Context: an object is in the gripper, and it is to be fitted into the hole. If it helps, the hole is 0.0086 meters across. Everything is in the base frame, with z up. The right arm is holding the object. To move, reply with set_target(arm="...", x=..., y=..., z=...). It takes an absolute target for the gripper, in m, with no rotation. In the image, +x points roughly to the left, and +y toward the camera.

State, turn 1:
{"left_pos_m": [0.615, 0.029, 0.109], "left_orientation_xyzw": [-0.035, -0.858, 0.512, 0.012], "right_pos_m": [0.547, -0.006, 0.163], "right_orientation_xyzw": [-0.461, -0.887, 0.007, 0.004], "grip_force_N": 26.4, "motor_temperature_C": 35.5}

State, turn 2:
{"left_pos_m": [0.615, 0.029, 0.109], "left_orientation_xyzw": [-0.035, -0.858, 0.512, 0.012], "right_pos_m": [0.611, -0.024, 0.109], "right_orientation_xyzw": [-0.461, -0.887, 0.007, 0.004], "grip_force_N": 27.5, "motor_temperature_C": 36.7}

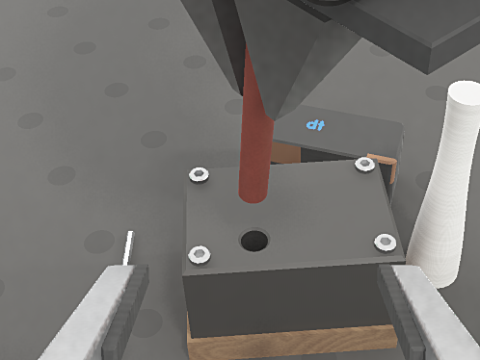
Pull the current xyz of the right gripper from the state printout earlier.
[0.611, -0.024, 0.109]

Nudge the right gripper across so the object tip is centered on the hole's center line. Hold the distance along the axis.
set_target(arm="right", x=0.611, y=-0.027, z=0.109)
